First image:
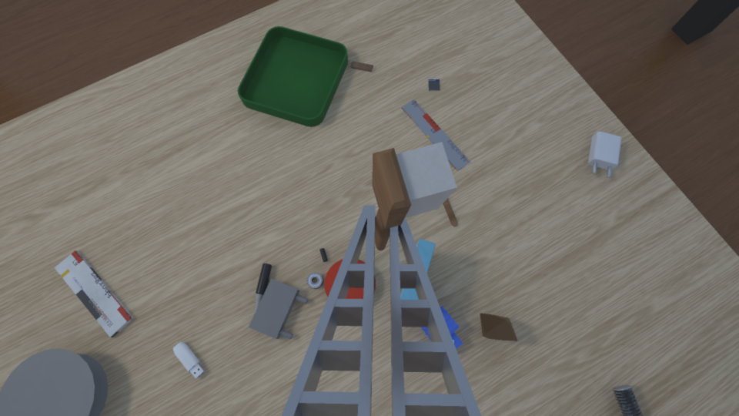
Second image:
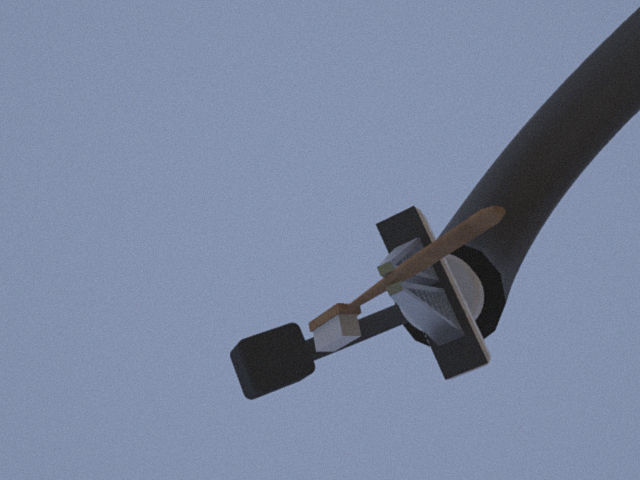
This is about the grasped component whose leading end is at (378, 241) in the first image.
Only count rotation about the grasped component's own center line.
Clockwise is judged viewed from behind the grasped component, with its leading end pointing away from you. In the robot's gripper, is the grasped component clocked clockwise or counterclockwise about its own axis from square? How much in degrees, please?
counterclockwise, 16.2°

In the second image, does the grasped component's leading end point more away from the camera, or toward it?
toward
